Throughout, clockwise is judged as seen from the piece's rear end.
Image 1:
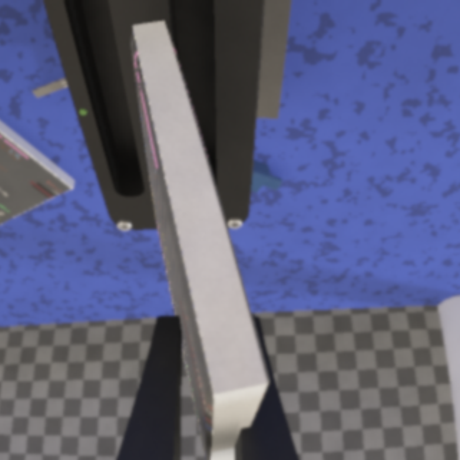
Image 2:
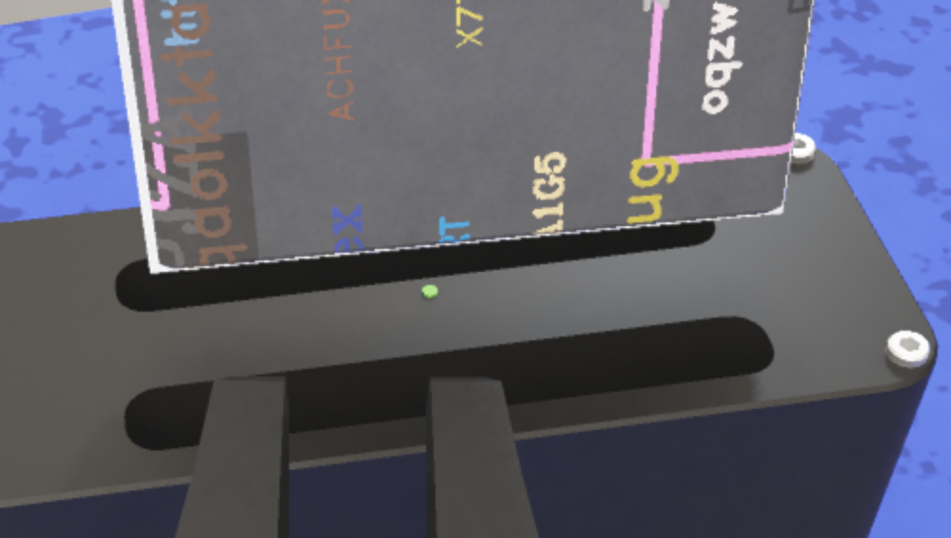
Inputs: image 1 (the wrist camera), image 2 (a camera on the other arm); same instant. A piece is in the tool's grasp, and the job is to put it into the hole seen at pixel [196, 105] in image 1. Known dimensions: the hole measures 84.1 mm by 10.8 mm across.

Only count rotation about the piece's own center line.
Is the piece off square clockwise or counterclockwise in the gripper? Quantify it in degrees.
0°
